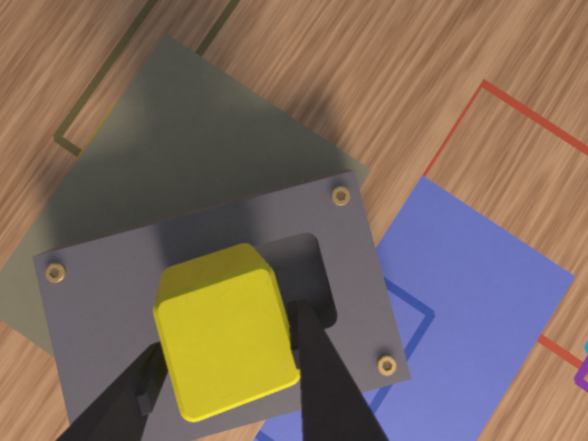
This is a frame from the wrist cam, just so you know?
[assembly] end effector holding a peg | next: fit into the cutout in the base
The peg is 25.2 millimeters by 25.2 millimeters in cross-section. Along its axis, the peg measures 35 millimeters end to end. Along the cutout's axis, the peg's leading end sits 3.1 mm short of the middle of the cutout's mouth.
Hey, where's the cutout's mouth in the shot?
(281, 289)
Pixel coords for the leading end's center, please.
(218, 301)
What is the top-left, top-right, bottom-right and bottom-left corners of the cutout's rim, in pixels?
(222, 254), (315, 229), (340, 324), (246, 350)
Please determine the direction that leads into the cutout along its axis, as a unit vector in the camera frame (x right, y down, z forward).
[0.00, 0.09, 1.00]
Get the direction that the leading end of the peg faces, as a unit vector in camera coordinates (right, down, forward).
[-0.15, 0.12, 0.98]
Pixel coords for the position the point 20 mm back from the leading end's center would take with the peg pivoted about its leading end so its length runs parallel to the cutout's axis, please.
(210, 325)
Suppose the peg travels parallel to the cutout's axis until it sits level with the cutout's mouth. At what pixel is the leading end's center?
(220, 298)
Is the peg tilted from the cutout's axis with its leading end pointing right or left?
Left
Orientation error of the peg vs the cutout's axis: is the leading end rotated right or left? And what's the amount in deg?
9 deg left
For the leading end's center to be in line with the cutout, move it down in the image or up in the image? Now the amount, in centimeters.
0.23 cm up
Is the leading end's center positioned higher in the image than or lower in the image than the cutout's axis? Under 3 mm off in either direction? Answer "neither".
neither
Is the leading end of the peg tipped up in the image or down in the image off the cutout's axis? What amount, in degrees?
2 deg down
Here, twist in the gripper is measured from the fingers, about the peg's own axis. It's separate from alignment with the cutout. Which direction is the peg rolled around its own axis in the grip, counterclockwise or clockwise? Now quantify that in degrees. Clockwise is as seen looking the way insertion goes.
0 deg
